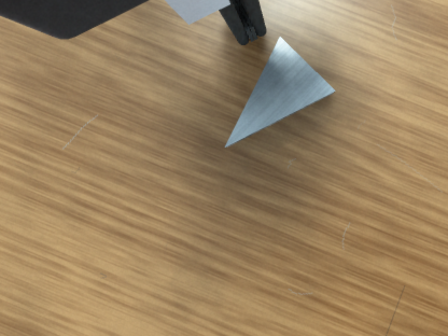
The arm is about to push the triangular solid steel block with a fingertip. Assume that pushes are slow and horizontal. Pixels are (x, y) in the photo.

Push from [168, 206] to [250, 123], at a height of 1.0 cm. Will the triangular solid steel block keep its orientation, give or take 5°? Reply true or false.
true
